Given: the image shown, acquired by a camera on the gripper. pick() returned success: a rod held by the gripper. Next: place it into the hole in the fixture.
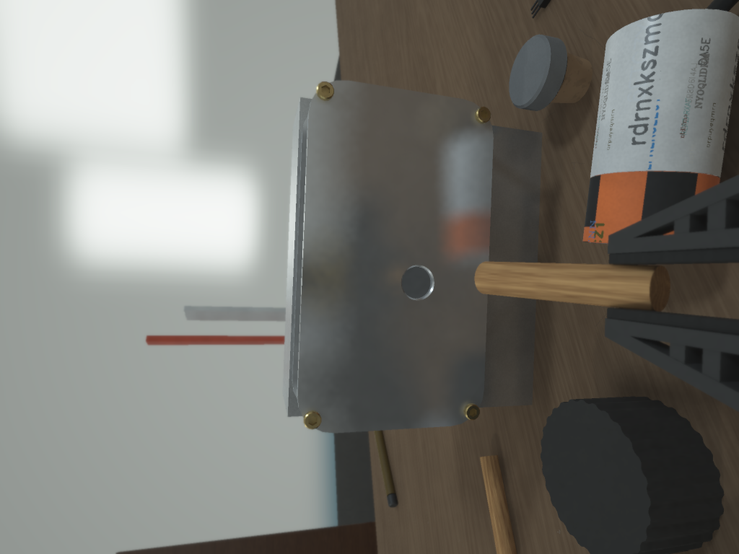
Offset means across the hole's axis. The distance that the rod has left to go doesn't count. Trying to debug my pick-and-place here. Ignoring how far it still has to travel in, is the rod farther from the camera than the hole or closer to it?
Farther

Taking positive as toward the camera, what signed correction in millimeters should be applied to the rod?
+6 mm

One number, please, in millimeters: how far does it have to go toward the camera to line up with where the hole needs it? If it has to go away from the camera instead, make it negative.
+6 mm

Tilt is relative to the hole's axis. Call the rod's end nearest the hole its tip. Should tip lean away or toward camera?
away

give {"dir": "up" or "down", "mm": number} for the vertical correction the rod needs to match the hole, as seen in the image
{"dir": "down", "mm": 3}

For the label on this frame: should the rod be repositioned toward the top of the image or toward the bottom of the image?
Bottom
